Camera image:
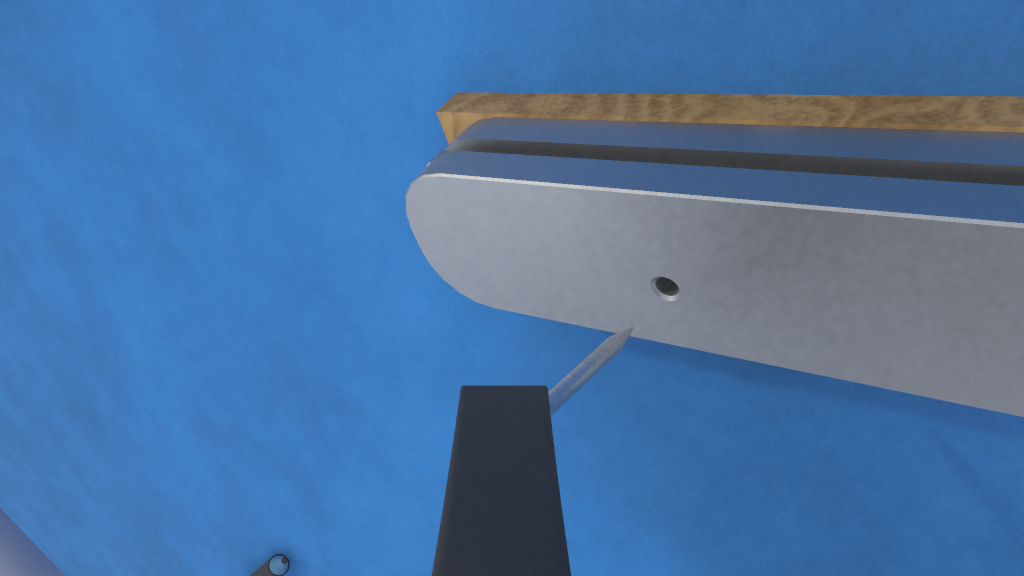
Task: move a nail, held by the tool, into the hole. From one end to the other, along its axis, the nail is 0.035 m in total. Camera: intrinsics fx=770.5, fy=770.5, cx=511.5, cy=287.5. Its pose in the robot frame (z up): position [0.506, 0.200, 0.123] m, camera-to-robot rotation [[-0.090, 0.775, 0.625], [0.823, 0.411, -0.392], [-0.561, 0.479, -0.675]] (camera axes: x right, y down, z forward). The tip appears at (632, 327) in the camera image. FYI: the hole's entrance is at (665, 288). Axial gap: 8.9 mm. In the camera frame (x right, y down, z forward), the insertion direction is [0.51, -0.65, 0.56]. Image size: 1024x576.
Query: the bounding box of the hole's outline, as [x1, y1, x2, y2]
[653, 279, 677, 298]

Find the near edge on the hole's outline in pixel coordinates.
(669, 282)

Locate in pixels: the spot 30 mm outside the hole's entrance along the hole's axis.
(582, 424)

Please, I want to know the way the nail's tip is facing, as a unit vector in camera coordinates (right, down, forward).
[0.70, -0.56, 0.44]

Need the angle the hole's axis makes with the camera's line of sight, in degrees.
50

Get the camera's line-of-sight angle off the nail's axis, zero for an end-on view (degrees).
59

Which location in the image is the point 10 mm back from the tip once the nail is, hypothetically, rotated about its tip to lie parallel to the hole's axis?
(605, 371)

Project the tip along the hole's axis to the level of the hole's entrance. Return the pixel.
(655, 291)

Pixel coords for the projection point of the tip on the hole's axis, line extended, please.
(643, 325)

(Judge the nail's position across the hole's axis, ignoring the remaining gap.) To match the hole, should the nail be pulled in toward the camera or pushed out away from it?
Pulled in

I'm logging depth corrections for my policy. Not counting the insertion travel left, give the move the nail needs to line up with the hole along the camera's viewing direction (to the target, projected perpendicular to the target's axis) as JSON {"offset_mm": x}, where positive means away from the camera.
{"offset_mm": -2}

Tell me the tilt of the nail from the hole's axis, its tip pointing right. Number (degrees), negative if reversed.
13

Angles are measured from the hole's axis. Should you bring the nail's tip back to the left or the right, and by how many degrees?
The left, 13°

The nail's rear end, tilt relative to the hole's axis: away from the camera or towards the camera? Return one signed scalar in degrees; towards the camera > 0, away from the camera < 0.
-5

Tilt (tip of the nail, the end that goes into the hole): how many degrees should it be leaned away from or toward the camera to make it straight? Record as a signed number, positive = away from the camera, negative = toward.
5°

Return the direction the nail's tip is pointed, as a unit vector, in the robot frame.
[-0.22, 0.18, -0.96]

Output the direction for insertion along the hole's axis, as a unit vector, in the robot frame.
[-0.20, -0.07, -0.98]

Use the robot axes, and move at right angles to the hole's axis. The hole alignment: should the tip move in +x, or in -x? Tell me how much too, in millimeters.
2 mm -x
